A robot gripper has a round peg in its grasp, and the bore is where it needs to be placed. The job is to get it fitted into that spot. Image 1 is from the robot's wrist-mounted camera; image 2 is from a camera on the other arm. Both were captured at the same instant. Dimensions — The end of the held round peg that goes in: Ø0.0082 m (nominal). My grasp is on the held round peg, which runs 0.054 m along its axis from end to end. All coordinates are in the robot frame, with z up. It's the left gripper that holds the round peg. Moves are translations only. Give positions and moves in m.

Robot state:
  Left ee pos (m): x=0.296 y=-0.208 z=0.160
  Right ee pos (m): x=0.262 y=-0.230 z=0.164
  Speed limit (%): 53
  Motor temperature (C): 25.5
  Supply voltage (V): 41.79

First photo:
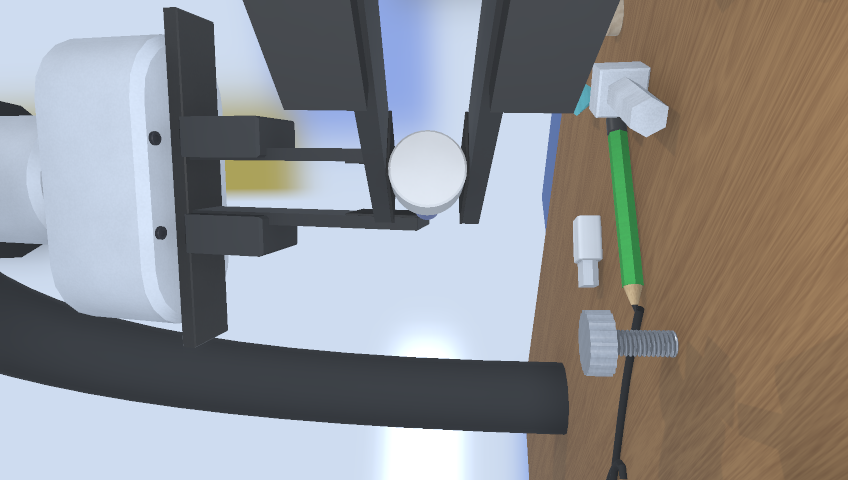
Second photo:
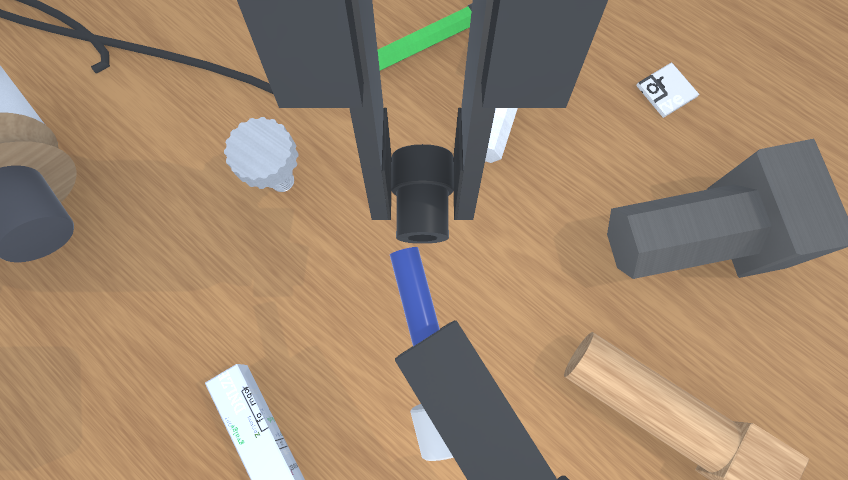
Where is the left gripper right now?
x=0.296 y=-0.208 z=0.160
